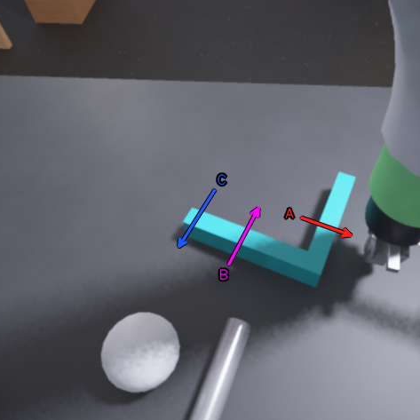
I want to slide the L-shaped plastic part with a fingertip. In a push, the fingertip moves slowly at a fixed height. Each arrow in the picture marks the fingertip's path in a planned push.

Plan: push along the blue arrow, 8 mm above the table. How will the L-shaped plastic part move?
It slides, and turns counterclockwise by about 20° (seen from above).
